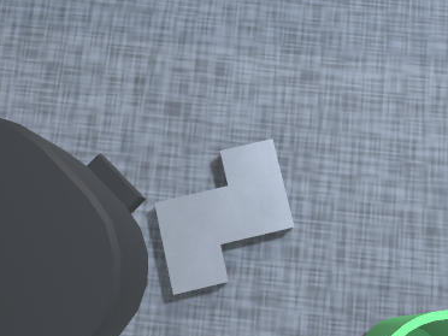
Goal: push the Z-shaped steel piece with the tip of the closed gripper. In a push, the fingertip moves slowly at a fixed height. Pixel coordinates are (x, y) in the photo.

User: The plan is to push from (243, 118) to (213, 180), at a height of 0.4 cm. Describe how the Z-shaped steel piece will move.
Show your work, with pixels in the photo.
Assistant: In the photo, it goes mostly down.
The center of mass is at (224, 215).
The push's line passes left of the center of mass.
Pushing down, left of the center of mass, turns it counterclockwise.
Answer: It slides, and turns counterclockwise by about 20° (seen from above).
